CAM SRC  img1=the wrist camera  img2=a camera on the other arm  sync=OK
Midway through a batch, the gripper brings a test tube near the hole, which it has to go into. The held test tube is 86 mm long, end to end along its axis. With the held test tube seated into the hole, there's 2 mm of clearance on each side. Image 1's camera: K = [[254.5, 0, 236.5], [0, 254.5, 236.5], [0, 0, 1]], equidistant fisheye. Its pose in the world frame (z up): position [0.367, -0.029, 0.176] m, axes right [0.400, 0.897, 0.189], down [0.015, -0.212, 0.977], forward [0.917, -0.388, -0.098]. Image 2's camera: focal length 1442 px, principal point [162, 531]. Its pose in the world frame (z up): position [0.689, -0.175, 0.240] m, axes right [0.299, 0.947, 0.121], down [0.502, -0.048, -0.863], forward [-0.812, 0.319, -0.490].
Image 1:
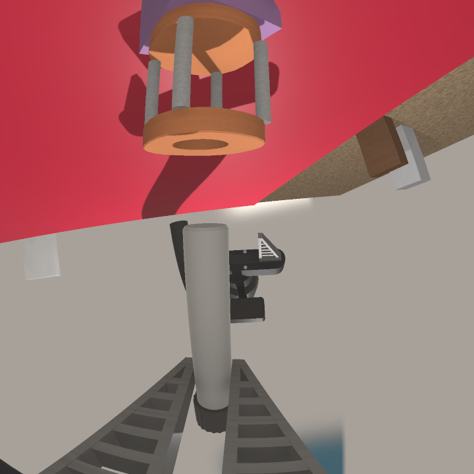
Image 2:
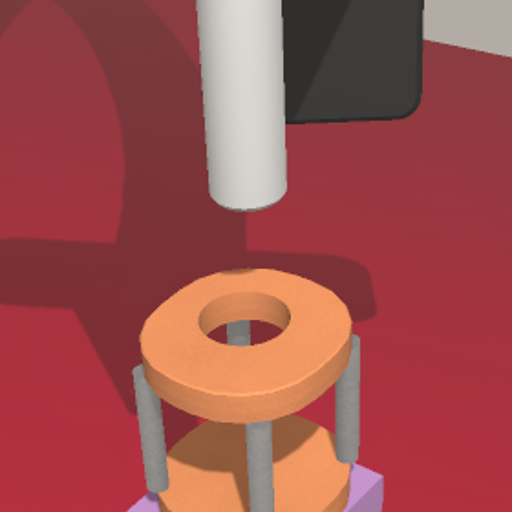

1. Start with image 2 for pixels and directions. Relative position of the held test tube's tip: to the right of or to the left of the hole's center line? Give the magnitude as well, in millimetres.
2 mm right

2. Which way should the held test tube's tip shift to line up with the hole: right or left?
Left

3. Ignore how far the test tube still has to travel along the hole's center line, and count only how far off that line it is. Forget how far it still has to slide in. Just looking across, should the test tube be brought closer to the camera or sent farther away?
closer

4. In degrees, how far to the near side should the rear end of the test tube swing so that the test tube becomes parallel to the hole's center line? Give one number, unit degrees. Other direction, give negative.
1
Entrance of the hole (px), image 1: [200, 145]
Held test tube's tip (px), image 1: [205, 225]
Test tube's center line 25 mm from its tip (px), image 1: [208, 298]
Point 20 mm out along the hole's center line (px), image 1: [201, 204]
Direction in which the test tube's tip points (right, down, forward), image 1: [-0.01, -0.99, -0.15]
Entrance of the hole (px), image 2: [244, 318]
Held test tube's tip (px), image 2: [248, 193]
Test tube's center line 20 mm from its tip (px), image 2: [243, 95]
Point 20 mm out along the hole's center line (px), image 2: [239, 233]
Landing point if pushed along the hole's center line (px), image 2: [253, 307]
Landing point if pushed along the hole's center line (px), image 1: [204, 142]
